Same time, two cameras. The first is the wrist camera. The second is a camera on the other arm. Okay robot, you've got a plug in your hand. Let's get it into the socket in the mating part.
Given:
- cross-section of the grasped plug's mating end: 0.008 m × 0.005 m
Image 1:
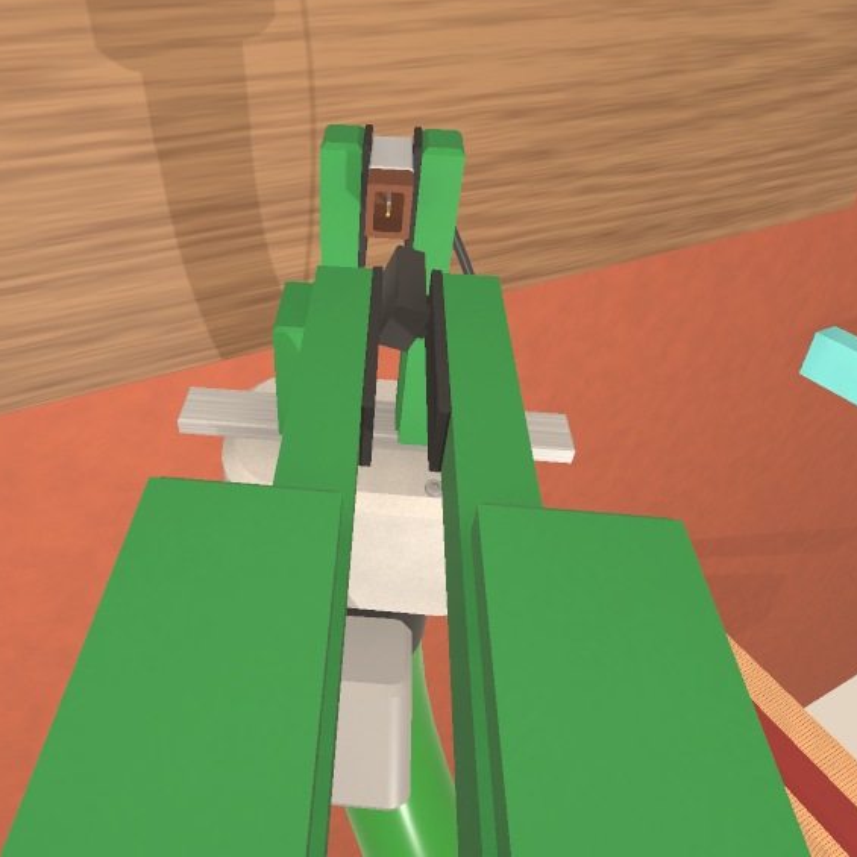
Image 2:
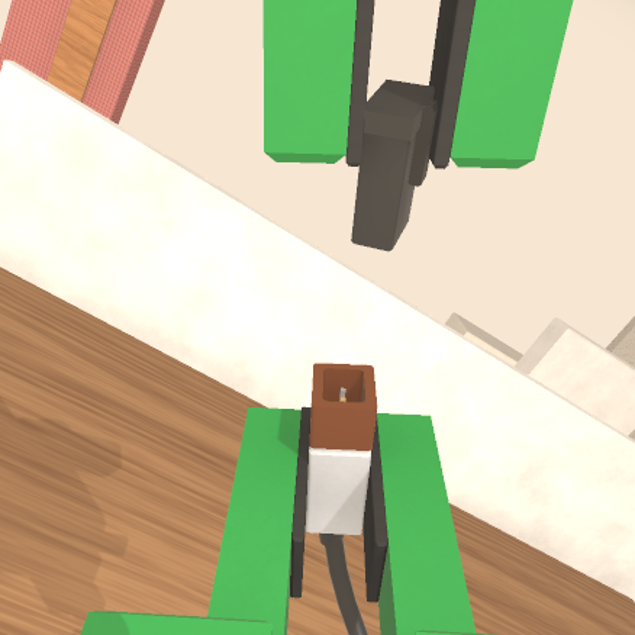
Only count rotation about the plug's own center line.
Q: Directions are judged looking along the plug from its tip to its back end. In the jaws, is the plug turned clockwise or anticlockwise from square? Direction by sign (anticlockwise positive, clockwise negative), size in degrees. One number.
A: 18.4
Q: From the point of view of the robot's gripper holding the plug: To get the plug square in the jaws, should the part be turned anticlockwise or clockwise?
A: Anticlockwise
